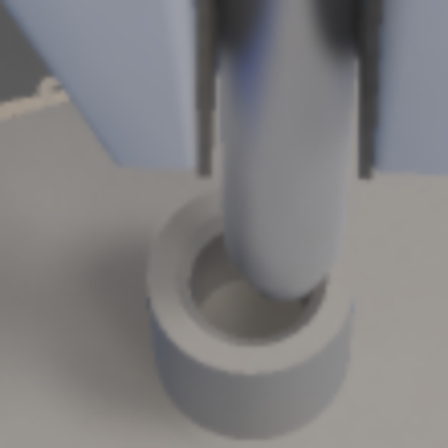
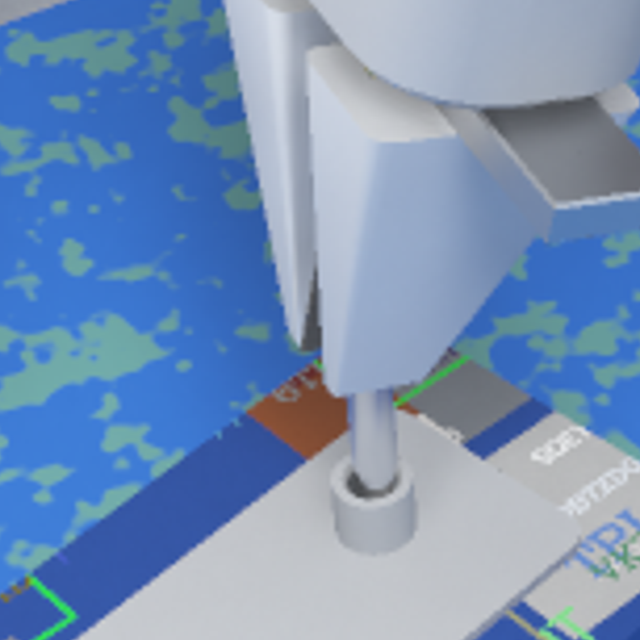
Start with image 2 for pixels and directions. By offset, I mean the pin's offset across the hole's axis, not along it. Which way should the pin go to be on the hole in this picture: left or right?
left
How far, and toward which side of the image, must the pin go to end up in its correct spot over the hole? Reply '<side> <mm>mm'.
left 1mm
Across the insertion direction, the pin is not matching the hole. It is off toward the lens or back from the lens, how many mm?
Toward the lens, 2 mm.
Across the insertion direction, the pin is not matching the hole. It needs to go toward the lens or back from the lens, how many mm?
Back from the lens, 2 mm.
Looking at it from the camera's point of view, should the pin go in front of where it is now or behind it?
behind
